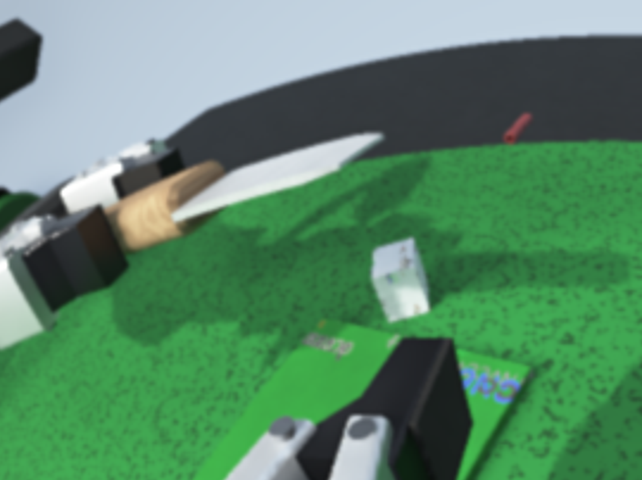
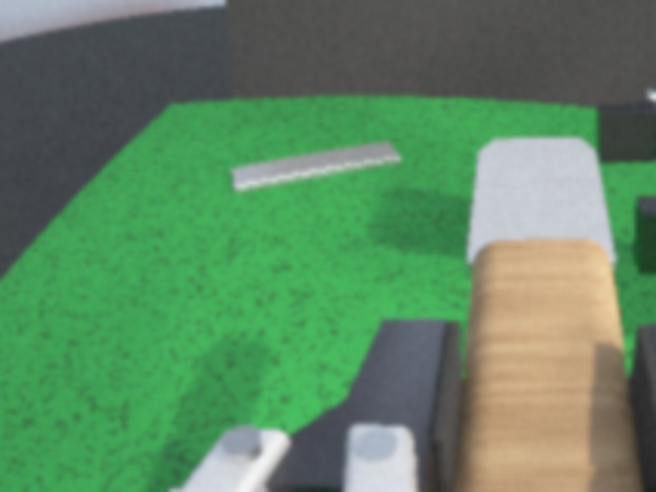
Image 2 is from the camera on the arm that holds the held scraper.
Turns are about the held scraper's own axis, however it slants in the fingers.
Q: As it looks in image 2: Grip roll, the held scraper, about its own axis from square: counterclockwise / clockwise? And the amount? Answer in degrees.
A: counterclockwise, 3°
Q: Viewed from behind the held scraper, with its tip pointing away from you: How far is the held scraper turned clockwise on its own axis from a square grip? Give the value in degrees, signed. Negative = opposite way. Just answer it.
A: -3
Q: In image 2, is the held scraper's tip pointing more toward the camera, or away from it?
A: away
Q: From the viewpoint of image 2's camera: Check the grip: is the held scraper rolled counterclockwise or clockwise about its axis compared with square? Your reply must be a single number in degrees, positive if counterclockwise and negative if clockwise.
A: +3
